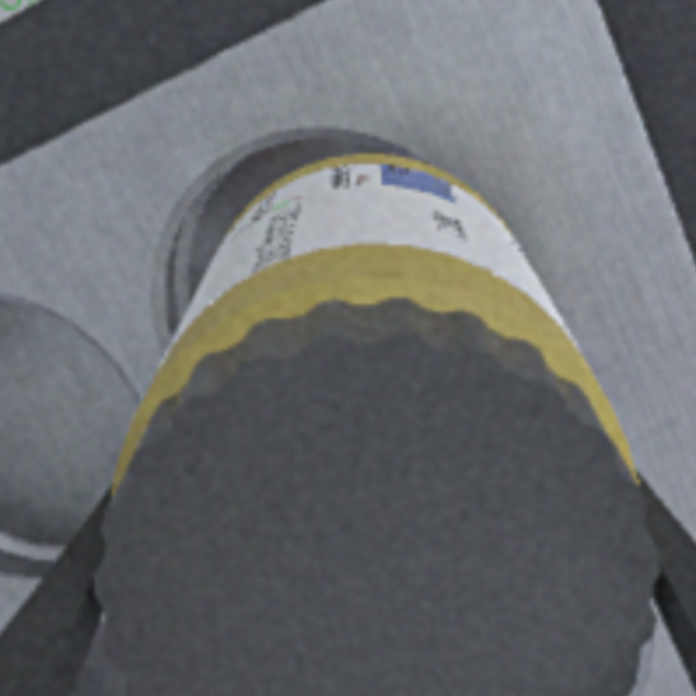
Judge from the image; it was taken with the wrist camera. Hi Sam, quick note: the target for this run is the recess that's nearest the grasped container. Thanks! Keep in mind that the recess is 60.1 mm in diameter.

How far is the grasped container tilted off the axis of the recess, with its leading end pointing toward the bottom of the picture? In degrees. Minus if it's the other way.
1.1
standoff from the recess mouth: 12.1 mm
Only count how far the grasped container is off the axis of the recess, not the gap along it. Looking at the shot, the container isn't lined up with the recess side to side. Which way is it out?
Right
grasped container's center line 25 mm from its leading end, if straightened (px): (340, 367)
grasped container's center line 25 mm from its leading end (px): (369, 364)
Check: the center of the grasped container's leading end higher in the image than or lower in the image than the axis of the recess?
higher
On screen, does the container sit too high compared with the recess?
Yes
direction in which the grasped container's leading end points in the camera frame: [0.00, -0.38, 0.92]
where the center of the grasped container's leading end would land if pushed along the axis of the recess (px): (379, 297)
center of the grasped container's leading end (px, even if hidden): (368, 317)
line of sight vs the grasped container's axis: 15.8 deg
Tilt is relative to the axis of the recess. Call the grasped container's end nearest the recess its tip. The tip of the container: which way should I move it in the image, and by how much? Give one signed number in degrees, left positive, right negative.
-9.8°
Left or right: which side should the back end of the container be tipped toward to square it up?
Left
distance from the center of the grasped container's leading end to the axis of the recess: 10.3 mm
